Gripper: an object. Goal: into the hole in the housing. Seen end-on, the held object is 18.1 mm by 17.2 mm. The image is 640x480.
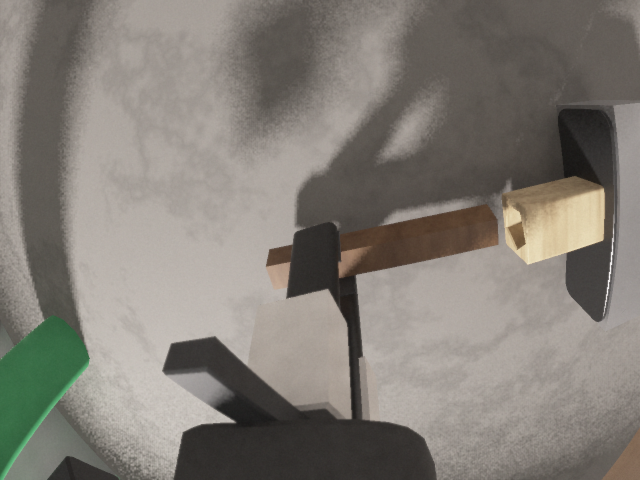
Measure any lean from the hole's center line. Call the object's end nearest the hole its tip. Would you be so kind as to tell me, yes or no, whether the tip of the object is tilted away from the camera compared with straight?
Yes
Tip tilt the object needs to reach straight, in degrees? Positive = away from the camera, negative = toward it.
-2°
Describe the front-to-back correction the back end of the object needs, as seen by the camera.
Leaning away from the camera
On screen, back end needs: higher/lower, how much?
Lower, 2°
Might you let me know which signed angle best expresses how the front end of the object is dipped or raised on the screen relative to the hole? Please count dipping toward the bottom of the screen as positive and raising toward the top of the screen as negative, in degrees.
+2°
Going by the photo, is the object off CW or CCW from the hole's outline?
It's off 19° CW.
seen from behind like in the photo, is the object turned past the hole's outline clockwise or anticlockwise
clockwise
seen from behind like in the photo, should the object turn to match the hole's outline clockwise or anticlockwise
anticlockwise
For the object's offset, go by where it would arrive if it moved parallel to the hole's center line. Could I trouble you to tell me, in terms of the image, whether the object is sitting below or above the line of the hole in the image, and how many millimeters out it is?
Above, 3.3 mm
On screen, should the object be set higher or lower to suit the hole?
lower
